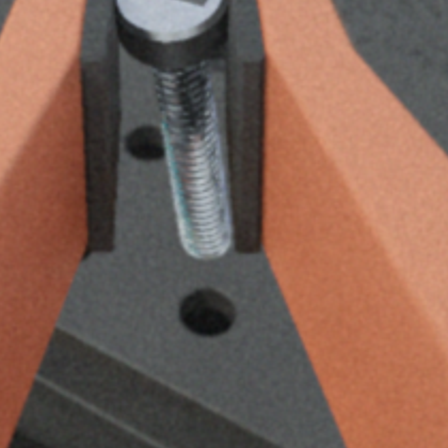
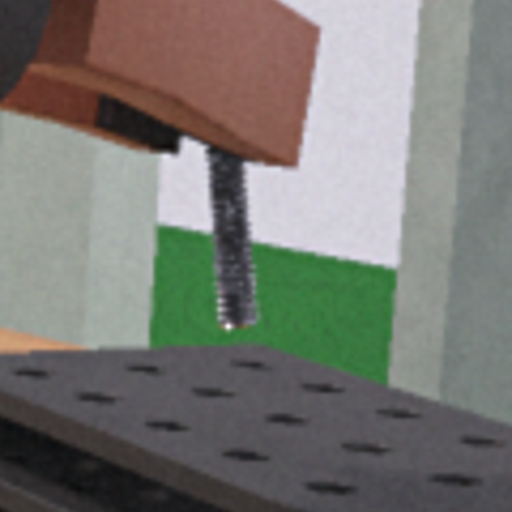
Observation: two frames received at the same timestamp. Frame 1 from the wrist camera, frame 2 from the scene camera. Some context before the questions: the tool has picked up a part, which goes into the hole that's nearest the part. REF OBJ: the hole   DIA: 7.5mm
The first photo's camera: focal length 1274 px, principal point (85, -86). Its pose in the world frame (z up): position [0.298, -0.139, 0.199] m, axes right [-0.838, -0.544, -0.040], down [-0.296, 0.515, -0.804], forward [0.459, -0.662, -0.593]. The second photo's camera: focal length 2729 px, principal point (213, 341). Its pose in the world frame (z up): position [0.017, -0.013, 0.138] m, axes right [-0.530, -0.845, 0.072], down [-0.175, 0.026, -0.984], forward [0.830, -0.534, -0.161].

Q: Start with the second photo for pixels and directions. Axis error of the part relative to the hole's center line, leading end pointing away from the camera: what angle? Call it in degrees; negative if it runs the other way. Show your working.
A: If it were straight, the part would be seen about 81° from end-on
It's seen about 77° from end-on
Its upper end leans 81 - 77 = 4° nearer to the camera, so its leading end points further from the camera
Answer: 4
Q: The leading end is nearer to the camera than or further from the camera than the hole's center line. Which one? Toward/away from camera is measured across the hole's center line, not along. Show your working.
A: The second photo: leading end at (238, 323), hole at (246, 454)
The first photo: leading end at (206, 239), hole at (207, 310)
Let g be the gap along the axis, d the offset away from the second photo's camera, and s the offset to the right in the second photo
s ≈ -2.6 mm
In the second photo it looks 18.9 mm out along the axis: 0.98 g + 0.2 d = 18.9
In the first photo it looks 8.2 mm out along the axis: 0.59 g + 0.7 d + 0.39 s = 8.2
Solving: g = 20.0 mm, d = -3.7 mm
Answer: nearer
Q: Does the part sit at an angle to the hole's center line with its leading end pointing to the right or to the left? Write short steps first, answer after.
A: Leading end at (238, 323)
20 mm back along its center line: (227, 188)
If it were straight, that would be at (248, 187)
The difference has a component of 20.6 px to the left
At about 6.95 px/mm, that's 20.6 / 6.95 = 3.0 mm
Its upper end leans asin(3.0 / 20) = 9° that way, so its leading end points to the right
Answer: right
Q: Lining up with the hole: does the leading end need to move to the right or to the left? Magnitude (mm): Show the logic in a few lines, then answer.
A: Leading end at (238, 323), hole at (246, 454)
Gap along the axis ≈ 20.1 mm
Pushed straight in, it lands at (228, 458)
Its miss has a component of 17.4 px to the left
Scale that way ≈ 6.79 px/mm
Offset = 17.4 / 6.79 = 2.6 mm
Answer: right, 2.6 mm
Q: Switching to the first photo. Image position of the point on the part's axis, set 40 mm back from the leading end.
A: (173, 18)
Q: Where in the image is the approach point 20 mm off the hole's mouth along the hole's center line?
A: (210, 209)
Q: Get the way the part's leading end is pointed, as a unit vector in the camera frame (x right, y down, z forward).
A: [0.15, 0.72, 0.68]
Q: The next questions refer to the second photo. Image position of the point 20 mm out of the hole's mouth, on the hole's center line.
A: (256, 321)
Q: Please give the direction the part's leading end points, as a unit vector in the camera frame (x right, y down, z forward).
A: [0.08, 0.97, 0.23]
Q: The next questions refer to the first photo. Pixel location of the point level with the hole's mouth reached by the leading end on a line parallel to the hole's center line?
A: (204, 341)
